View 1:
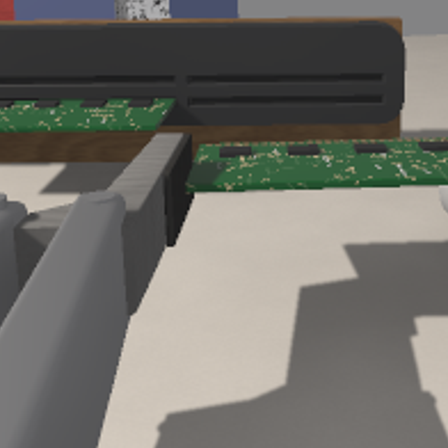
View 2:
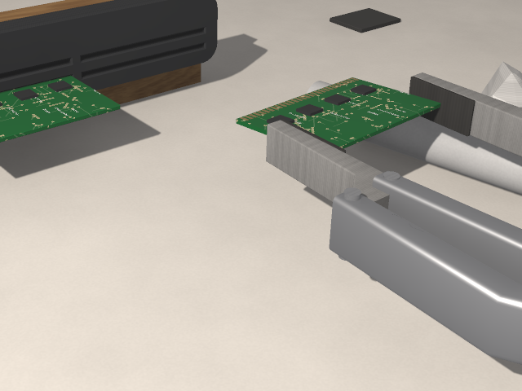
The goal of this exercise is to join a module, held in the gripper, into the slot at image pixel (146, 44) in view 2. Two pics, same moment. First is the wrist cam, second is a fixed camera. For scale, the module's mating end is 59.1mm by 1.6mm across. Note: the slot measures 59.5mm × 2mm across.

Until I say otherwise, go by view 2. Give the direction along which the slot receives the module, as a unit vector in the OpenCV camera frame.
[-0.65, -0.39, 0.65]

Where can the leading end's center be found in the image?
x=297, y=98

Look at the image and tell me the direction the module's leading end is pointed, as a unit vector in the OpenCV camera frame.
[-0.69, -0.31, 0.65]

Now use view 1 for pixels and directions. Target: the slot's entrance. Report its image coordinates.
x=285, y=79

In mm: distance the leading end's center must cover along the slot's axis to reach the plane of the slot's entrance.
76.8 mm

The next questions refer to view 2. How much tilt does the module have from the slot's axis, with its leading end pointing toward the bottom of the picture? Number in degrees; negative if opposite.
5

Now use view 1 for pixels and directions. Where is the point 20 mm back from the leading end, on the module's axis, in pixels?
x=342, y=161

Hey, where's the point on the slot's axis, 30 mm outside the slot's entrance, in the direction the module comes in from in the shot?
x=283, y=98

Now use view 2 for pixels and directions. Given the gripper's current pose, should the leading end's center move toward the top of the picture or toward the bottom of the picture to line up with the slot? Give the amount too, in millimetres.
6.0 mm down

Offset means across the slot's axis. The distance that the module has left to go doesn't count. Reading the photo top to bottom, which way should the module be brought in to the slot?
Toward the bottom

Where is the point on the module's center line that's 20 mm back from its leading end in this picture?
x=339, y=112

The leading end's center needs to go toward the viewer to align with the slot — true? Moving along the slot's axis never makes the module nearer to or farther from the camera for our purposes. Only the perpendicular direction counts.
yes

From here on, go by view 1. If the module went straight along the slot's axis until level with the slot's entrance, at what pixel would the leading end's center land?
x=327, y=81

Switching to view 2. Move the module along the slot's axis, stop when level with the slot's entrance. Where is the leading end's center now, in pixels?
x=171, y=39

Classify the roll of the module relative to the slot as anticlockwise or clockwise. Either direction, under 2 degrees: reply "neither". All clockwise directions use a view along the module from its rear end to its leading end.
neither

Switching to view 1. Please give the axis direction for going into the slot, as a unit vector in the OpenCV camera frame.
[-0.01, -0.24, 0.97]

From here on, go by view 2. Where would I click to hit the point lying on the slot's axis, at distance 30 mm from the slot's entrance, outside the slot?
x=190, y=65

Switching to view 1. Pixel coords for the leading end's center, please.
x=334, y=143

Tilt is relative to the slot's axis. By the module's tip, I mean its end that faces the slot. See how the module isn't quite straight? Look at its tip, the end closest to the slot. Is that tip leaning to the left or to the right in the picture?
Left

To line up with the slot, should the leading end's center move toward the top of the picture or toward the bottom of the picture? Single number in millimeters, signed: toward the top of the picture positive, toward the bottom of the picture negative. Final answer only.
0.7

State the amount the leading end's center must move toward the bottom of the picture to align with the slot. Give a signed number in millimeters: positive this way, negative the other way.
-0.7
